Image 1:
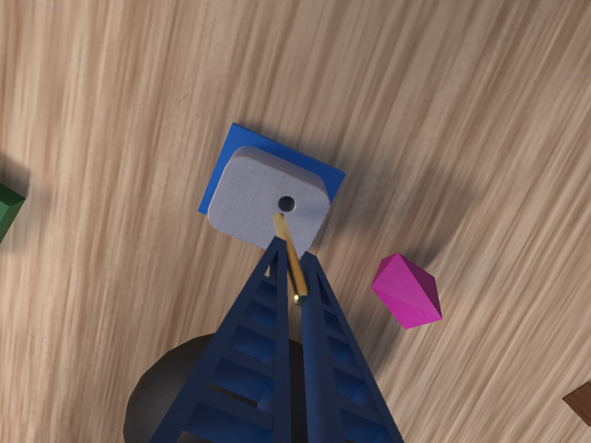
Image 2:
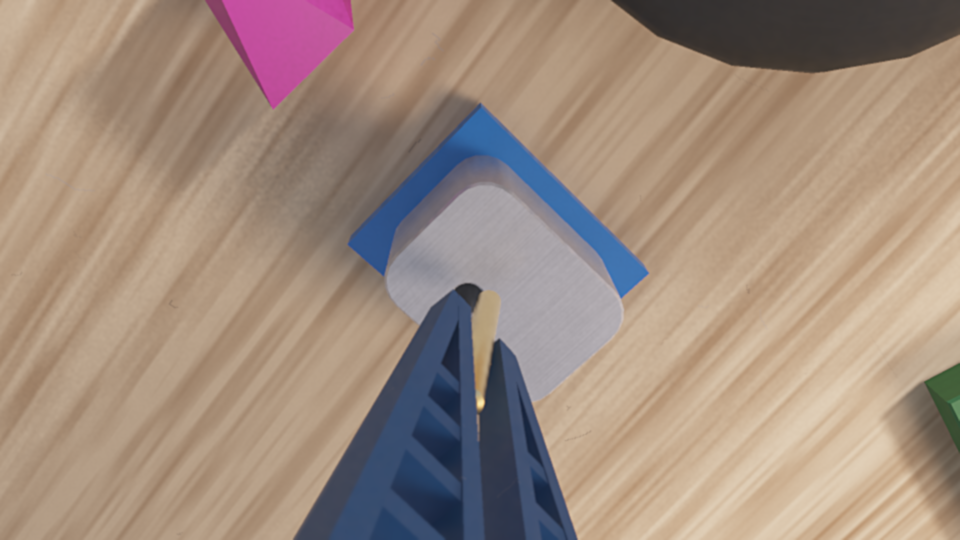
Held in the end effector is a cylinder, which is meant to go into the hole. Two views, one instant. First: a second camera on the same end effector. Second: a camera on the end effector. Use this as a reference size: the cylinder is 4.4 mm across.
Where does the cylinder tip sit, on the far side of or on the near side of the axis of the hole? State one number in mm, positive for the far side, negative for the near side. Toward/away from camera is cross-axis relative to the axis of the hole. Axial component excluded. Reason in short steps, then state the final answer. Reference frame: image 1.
Image 1: tip at (278, 217), hole at (286, 204)
Image 2: tip at (489, 301), hole at (467, 298)
Let g be the gap along the axis, d the offset away from image 1's camera, and s the offset to the right in image 1
s ≈ -2.9 mm
In image 1 it looks 4.6 mm out along the axis: 0.31 g + 0.95 d + 0.03 s = 4.6
In image 2 it looks 0.5 mm out along the axis: 0.38 g - 0.85 d - 0.36 s = 0.5
Solving: g = 5.6 mm, d = 3.1 mm
=> 3.1
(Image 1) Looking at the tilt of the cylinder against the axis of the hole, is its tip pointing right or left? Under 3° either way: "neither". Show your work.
Tip at (278, 217)
30 mm back along its center line: (291, 260)
If it were straight, that would be at (277, 251)
The difference has a component of 14.0 px right
At about 3.4 px/mm, that's 14.0 / 3.4 = 4.1 mm
Its back end leans asin(4.1 / 30) = 8° that way, so its tip points left
=> left
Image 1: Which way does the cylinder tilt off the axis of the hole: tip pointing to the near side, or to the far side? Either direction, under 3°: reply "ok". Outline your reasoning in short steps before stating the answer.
Tip at (278, 217)
30 mm back along its center line: (291, 260)
If it were straight, that would be at (277, 251)
The difference has a component of 8.5 px to the far side
At about 3.09 px/mm, that's 8.5 / 3.09 = 2.8 mm
Its back end leans asin(2.8 / 30) = 5° that way, so its tip points to the near side
=> near side
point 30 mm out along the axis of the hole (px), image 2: (469, 372)
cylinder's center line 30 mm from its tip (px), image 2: (477, 352)
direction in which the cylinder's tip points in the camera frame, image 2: [0.07, -0.22, 0.97]
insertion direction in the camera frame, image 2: [-0.02, -0.35, 0.94]
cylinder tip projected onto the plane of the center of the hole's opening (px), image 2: (488, 289)
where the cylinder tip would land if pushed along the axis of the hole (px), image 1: (278, 212)
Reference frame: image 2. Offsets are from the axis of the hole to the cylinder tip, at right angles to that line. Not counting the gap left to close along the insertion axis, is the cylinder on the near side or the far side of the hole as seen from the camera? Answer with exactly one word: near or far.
near
